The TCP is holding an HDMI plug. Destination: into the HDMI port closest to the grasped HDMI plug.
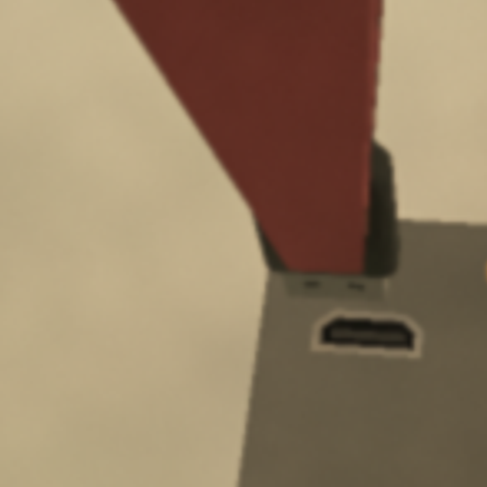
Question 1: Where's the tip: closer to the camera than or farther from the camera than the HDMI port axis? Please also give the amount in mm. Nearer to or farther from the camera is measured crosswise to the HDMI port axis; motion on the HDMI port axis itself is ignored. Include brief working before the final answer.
Tip at (338, 285), HDMI port at (367, 333)
Gap along the axis ≈ 15.9 mm
Pushed straight in, it lands at (347, 336)
Its miss has a component of 0.0 px closer to the camera
Scale that way ≈ 5.97 px/mm
Offset = 0.0 / 5.97 = 0.0 mm
So: 0.0 mm
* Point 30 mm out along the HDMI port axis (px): (352, 230)
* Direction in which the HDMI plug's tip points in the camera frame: [0.04, 0.35, 0.94]
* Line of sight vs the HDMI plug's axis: 29°
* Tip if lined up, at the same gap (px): (360, 282)
